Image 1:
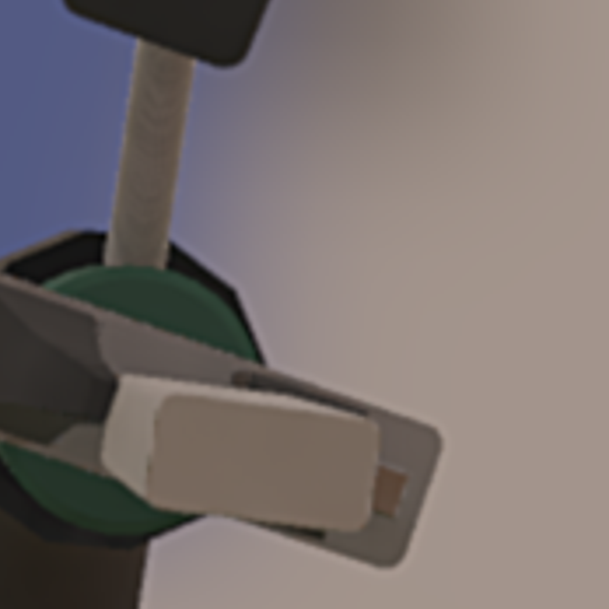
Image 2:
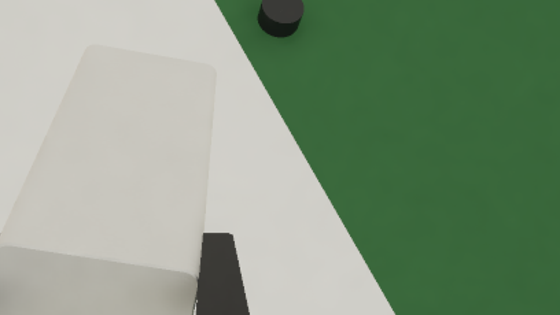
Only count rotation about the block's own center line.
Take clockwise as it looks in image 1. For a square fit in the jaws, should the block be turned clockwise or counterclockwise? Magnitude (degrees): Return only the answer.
11.3 deg clockwise

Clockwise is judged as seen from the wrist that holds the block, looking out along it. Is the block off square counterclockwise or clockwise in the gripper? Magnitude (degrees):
11.3 deg clockwise
